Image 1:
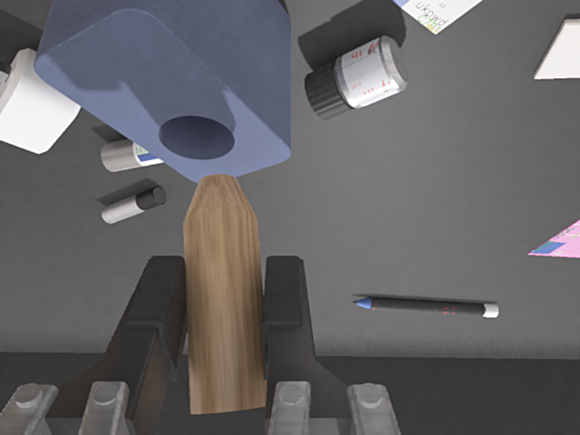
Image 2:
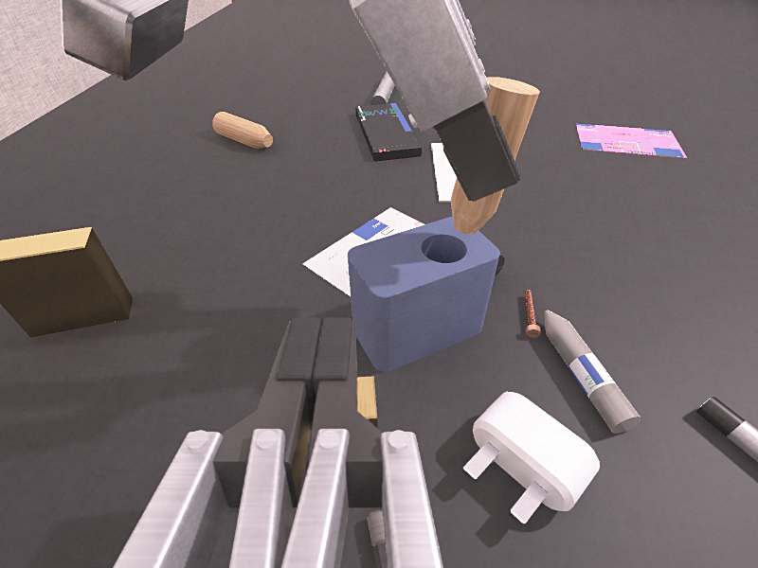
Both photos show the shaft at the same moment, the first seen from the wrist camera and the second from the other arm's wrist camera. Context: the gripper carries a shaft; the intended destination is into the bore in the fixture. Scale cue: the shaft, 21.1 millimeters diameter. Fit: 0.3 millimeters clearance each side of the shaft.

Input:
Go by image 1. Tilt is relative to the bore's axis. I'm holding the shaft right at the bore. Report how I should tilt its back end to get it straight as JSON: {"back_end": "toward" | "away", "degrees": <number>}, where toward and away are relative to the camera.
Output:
{"back_end": "toward", "degrees": 8}
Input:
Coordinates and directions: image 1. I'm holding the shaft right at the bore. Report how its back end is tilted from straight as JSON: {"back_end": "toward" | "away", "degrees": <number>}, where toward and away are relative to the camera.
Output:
{"back_end": "away", "degrees": 8}
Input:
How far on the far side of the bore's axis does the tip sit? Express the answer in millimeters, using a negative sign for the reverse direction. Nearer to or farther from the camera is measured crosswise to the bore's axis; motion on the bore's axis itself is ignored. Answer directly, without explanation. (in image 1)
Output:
8
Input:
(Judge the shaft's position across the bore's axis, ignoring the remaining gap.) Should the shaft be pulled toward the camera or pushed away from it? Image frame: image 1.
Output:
pulled
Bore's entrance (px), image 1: (196, 139)
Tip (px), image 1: (218, 181)
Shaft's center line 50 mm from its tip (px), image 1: (228, 355)
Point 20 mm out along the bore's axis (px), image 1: (190, 200)
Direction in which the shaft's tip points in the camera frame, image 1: [-0.10, -0.95, 0.29]
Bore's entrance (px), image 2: (443, 248)
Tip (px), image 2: (465, 227)
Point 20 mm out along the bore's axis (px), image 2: (448, 213)
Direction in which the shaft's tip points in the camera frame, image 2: [-0.15, 0.77, 0.62]
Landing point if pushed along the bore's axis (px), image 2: (463, 242)
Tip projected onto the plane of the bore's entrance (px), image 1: (219, 157)
